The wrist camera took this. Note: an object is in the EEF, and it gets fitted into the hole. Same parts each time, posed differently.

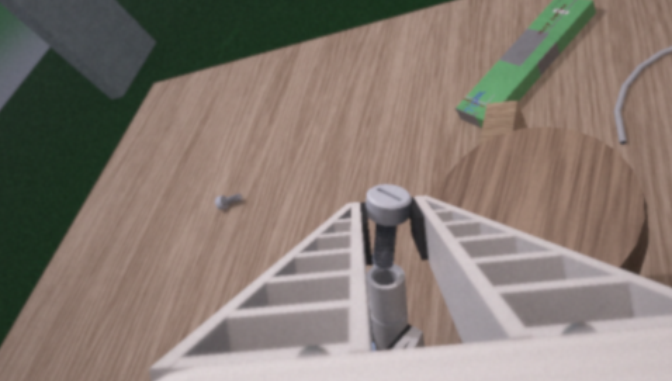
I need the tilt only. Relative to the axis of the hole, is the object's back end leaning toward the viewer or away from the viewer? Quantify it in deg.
0°
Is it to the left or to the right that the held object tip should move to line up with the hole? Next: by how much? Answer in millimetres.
0.6 mm right
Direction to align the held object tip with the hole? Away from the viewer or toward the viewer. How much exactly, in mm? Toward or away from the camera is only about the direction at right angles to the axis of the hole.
1.6 mm away
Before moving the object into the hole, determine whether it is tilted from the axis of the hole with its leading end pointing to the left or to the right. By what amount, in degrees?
9° left
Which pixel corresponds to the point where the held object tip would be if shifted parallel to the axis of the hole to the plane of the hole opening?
[384, 278]

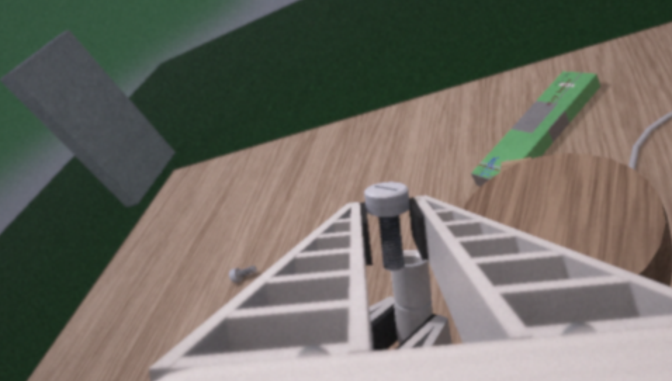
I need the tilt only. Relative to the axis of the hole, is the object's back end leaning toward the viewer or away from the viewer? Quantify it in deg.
0°
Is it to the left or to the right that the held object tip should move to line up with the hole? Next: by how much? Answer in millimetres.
5.8 mm right
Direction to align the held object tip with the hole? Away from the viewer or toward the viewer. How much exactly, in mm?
10.1 mm away
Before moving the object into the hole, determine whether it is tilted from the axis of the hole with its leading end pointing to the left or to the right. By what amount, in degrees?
0°
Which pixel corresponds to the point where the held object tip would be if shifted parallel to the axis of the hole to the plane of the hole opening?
[394, 271]

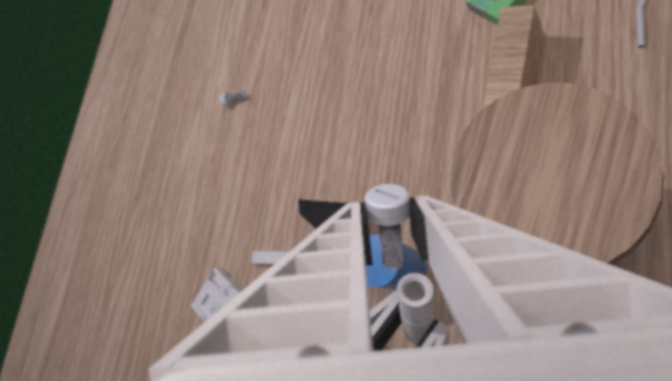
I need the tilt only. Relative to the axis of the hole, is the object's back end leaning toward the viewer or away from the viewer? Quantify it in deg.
21° away
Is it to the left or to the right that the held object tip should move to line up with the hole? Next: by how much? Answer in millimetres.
7.0 mm right
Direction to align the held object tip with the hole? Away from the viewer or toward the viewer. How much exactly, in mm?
2.1 mm away
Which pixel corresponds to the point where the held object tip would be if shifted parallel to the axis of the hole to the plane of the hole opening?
[398, 295]

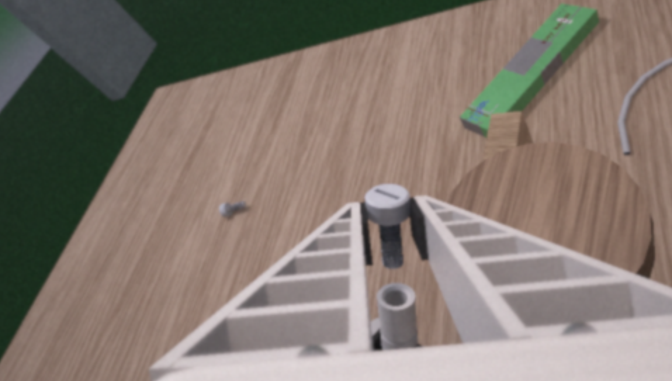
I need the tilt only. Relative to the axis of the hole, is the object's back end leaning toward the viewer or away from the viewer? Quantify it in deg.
0°
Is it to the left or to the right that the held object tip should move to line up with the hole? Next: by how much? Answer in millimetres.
0.0 mm
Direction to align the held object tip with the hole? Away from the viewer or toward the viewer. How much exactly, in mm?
0.0 mm
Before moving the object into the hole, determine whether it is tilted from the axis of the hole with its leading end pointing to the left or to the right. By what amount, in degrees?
0°
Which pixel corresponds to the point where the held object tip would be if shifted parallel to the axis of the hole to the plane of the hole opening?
[395, 296]

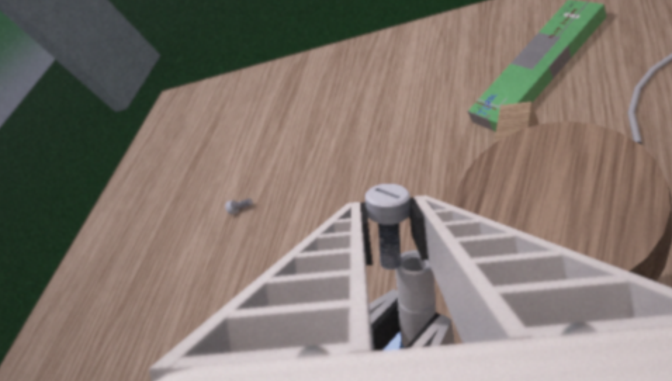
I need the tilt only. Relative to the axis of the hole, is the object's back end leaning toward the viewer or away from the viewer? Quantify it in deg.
0°
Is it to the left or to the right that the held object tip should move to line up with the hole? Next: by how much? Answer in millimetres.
8.7 mm right
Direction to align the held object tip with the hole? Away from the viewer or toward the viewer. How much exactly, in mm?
4.4 mm away
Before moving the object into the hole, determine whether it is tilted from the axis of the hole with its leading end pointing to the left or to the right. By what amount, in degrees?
2° left
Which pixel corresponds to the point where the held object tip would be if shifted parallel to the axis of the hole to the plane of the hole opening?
[391, 270]

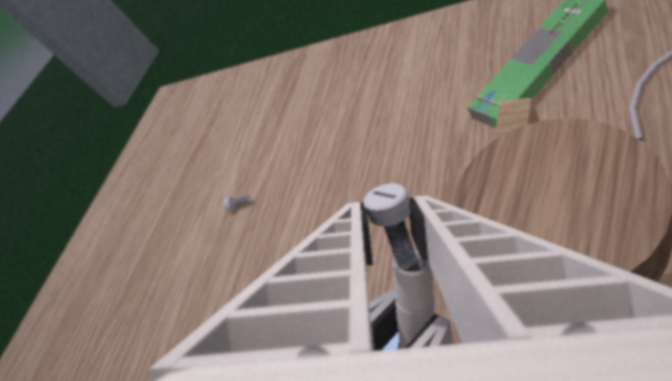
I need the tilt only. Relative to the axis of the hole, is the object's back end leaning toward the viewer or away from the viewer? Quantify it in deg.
2° toward
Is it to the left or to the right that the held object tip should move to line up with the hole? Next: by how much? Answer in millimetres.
2.0 mm right
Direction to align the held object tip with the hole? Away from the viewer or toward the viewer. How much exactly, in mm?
0.3 mm away
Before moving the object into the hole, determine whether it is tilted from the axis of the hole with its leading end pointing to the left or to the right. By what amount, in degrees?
12° right
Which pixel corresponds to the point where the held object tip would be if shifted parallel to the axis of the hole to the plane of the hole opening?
[406, 263]
